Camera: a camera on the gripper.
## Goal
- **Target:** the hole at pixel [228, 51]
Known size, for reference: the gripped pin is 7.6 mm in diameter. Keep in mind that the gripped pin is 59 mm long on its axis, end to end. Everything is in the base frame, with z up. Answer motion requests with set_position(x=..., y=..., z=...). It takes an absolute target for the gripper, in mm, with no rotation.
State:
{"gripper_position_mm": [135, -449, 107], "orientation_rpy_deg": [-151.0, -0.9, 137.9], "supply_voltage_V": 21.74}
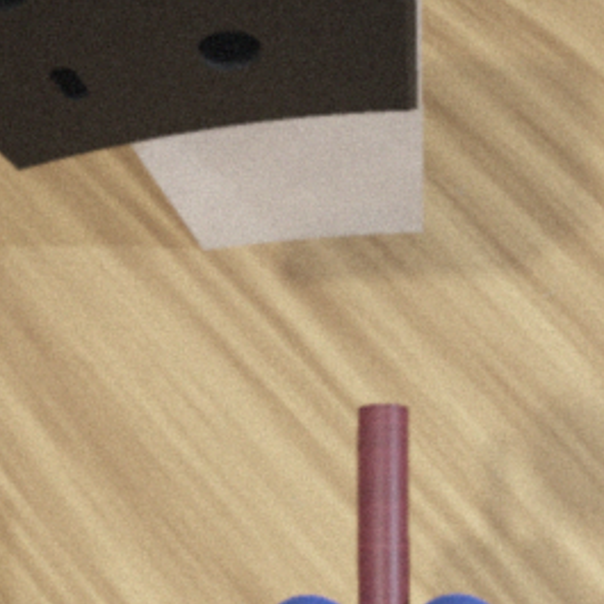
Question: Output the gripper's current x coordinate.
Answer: 135
